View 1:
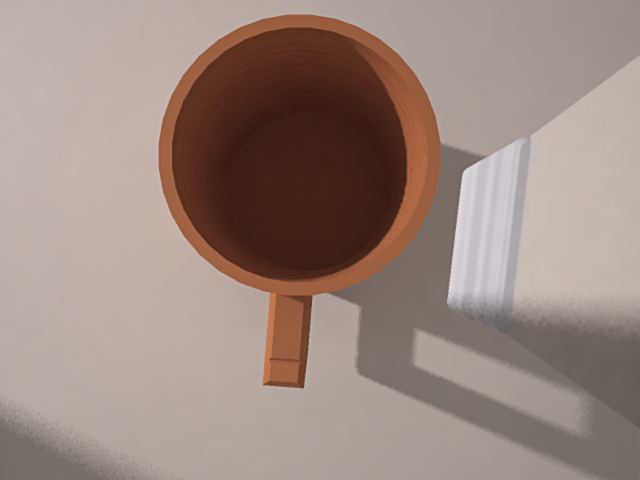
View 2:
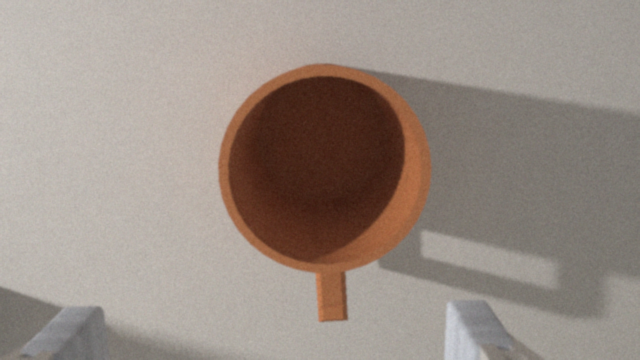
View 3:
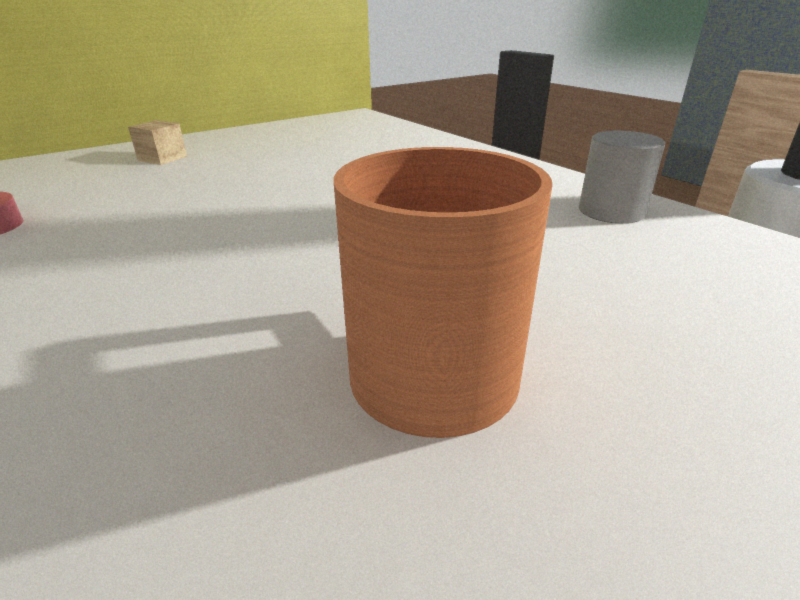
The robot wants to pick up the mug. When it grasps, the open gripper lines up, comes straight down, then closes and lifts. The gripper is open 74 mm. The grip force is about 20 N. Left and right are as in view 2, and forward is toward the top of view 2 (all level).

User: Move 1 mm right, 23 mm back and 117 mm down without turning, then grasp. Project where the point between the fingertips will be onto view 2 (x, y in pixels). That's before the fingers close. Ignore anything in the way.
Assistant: [300, 246]

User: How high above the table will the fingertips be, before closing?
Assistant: 44 mm

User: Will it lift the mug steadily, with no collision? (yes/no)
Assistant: yes
